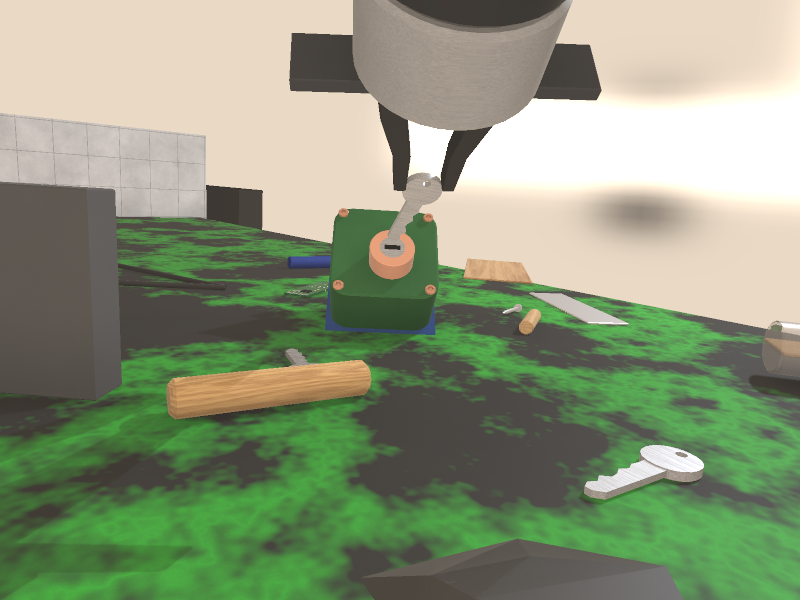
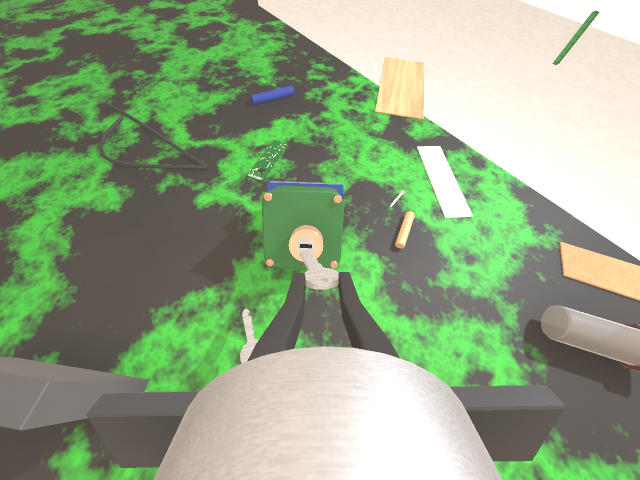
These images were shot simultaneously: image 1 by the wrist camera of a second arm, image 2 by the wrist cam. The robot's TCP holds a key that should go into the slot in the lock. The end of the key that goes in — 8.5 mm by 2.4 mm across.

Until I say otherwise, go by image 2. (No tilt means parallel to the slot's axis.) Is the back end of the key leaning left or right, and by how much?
Right, 15°
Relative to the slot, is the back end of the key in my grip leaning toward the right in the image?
Yes
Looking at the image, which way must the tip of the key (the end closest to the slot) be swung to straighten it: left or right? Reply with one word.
right
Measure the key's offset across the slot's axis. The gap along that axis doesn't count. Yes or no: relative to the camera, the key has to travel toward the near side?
Yes
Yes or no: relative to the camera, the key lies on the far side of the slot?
Yes
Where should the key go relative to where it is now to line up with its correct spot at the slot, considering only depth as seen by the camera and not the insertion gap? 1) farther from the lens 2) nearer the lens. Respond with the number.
2
